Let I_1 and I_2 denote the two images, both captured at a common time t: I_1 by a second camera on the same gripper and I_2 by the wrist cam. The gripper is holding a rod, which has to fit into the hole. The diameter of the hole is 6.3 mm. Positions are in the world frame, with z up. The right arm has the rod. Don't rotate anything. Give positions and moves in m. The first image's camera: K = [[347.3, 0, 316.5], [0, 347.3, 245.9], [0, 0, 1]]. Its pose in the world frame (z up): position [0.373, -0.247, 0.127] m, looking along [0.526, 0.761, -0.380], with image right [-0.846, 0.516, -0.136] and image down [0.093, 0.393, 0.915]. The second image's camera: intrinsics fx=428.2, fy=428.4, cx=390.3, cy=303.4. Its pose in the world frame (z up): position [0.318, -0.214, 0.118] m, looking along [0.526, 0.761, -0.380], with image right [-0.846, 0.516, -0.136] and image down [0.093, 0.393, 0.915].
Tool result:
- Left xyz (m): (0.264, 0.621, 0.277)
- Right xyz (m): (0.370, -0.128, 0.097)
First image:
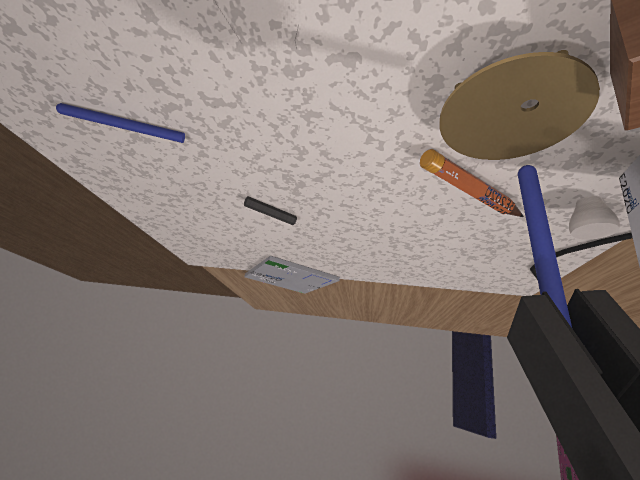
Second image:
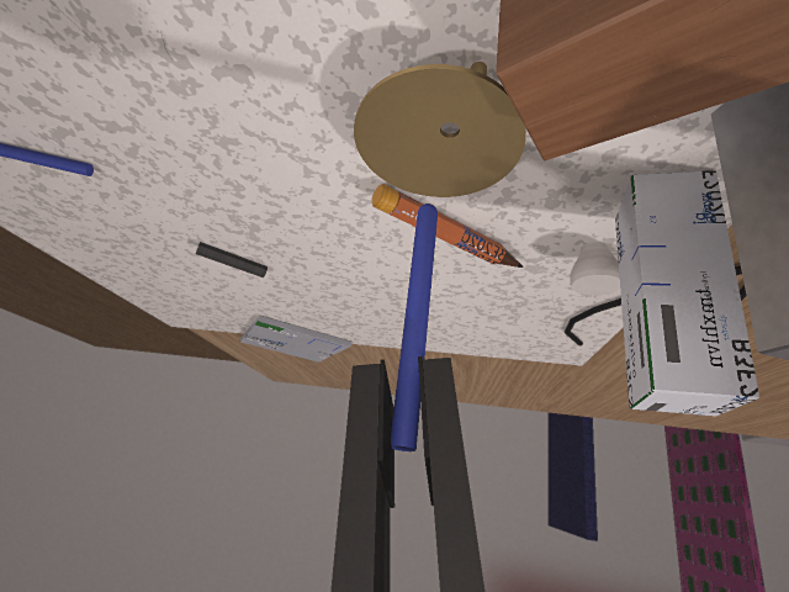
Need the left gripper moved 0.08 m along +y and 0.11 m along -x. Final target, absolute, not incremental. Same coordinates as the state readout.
(0.154, 0.701, 0.277)
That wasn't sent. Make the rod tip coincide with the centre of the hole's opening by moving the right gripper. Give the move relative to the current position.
(-0.003, 0.001, -0.029)
